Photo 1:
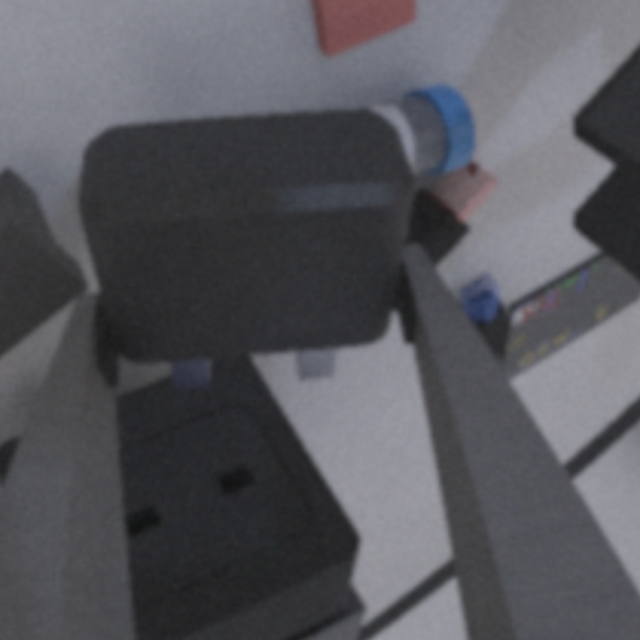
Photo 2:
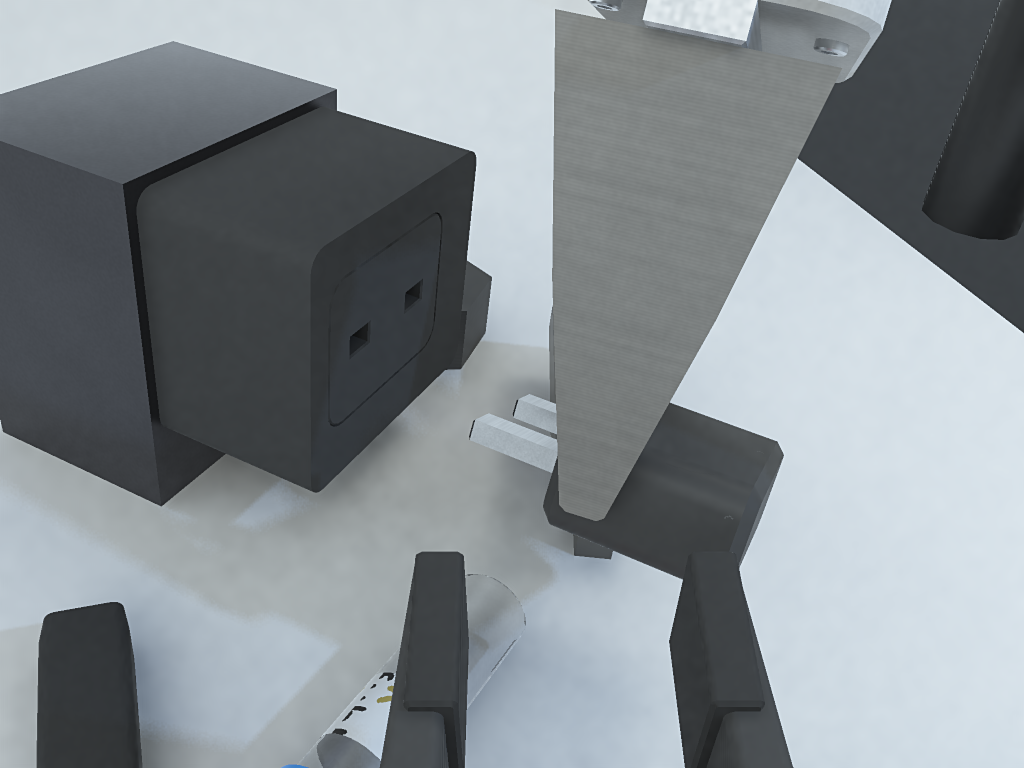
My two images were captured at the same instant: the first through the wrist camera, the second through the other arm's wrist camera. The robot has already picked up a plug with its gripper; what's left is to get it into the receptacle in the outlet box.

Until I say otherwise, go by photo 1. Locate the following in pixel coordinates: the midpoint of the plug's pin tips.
[253, 376]
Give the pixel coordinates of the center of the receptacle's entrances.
[188, 499]
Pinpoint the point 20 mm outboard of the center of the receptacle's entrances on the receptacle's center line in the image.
[177, 456]
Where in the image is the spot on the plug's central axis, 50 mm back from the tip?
[244, 161]
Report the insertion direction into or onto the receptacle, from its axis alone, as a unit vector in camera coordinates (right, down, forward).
[-0.02, 0.63, 0.78]
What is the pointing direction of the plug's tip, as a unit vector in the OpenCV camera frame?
[-0.02, 0.63, 0.78]
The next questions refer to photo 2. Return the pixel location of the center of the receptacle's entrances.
[387, 317]
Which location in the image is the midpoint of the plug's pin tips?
[499, 414]
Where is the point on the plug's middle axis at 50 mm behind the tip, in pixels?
[750, 511]
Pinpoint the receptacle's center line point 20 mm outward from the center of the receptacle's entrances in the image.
[469, 347]
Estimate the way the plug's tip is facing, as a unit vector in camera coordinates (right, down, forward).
[-0.90, -0.33, 0.29]
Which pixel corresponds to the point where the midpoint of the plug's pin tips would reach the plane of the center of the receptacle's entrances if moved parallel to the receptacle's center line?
[343, 354]
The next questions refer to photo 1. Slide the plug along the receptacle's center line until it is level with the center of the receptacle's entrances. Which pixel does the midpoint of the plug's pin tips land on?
[258, 466]
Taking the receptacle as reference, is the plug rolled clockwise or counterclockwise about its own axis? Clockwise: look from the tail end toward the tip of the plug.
Clockwise
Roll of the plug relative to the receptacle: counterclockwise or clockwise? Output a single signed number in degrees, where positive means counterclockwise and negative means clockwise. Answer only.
-21.4
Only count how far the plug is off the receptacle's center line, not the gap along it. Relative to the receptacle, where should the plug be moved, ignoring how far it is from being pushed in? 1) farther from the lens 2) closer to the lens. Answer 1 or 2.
2
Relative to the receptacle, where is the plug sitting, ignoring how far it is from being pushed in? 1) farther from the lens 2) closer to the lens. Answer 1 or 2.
1
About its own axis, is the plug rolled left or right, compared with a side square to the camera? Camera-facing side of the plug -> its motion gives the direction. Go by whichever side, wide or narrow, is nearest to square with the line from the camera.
Right
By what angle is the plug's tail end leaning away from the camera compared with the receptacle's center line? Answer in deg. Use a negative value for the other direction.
0.0
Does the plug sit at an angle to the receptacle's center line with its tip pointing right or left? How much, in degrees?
0.0 degrees
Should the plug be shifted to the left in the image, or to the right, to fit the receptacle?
It should be shifted to the left.
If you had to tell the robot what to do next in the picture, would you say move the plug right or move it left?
I'd say move it left.
